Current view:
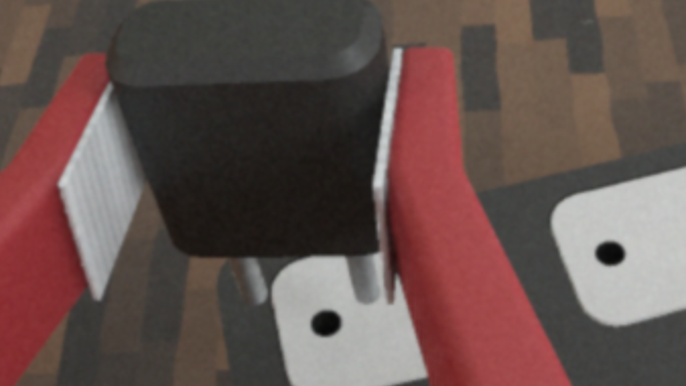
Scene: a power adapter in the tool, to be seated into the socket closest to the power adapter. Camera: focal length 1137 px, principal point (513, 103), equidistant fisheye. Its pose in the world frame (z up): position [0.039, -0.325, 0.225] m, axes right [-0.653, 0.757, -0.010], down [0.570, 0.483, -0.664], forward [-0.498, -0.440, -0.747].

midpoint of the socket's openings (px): (380, 310)
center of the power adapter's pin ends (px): (310, 296)

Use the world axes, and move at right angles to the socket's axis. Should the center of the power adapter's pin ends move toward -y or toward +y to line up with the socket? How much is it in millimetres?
+y, 6.5 mm

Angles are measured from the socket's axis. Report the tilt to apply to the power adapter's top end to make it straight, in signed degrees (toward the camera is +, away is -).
+4°

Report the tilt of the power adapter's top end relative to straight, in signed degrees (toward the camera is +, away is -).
-4°

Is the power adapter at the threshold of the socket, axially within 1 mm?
no
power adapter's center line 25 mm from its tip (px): (282, 196)
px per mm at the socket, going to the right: 5.9

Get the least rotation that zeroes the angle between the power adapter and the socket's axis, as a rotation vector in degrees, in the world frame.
[-4, 2, 0]
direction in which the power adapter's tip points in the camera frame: [0.03, 0.72, 0.70]

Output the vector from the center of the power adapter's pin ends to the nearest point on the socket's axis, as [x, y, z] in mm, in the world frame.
[-8.6, 6.5, 0.0]

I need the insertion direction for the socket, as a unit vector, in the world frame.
[0.00, 0.00, -1.00]
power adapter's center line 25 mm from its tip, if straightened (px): (285, 205)

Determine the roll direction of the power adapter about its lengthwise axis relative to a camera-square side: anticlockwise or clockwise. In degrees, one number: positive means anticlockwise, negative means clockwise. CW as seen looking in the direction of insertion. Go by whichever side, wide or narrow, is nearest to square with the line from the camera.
-19
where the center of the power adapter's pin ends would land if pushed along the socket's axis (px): (318, 321)

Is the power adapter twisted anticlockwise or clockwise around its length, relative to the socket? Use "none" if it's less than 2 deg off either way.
clockwise

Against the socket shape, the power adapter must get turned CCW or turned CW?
CCW
